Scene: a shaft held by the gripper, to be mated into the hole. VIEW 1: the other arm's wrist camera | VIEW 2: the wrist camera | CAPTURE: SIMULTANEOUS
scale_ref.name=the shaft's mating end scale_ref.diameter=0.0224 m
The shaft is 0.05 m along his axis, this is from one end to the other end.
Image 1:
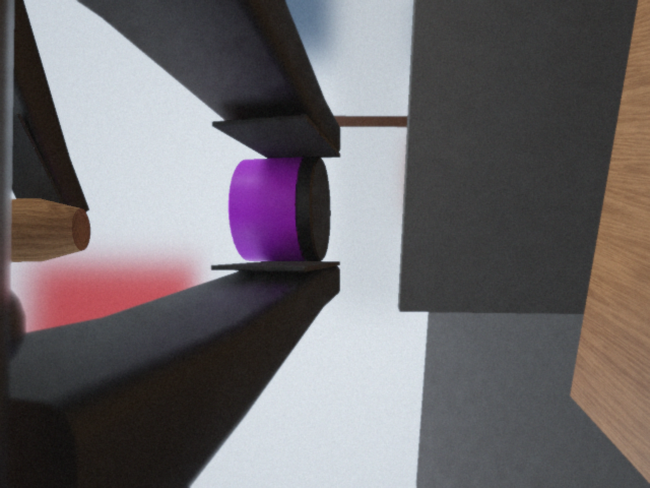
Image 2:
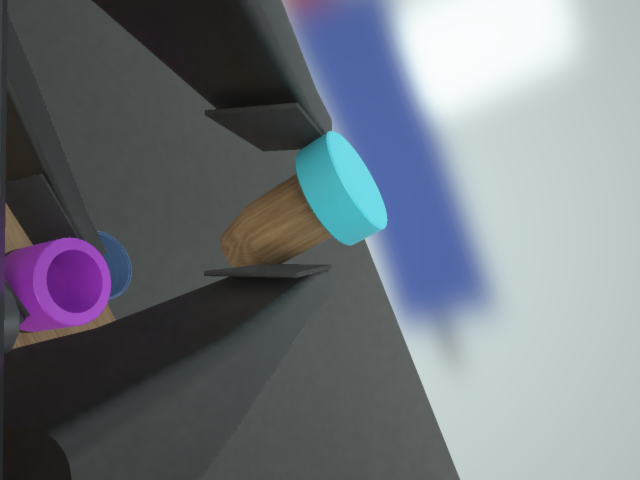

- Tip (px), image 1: (81, 229)
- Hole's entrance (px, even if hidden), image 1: (248, 210)
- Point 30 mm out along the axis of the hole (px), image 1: (164, 211)
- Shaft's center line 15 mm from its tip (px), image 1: (37, 230)
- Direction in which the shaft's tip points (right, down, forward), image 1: [0.99, -0.02, 0.13]
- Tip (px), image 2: (236, 250)
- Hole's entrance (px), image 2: (76, 281)
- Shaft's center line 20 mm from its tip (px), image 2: (282, 224)
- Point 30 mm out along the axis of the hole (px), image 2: (141, 268)
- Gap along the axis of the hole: 64 mm
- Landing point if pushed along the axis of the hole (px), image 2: (90, 278)
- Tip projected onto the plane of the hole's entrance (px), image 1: (251, 228)

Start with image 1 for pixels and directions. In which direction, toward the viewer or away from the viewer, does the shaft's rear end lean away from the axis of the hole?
Toward

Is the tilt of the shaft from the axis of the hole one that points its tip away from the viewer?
Yes

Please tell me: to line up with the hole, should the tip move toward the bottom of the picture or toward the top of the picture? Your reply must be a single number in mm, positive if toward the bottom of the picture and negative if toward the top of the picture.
-6

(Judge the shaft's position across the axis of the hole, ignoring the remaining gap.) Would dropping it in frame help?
No

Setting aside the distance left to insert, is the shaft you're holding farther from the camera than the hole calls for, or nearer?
Farther

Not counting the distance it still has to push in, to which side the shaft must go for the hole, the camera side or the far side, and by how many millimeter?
To the camera side, 2 mm.

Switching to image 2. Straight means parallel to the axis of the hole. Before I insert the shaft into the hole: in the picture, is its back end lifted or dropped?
Lifted

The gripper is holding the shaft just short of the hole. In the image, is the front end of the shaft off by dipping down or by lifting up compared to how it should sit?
down
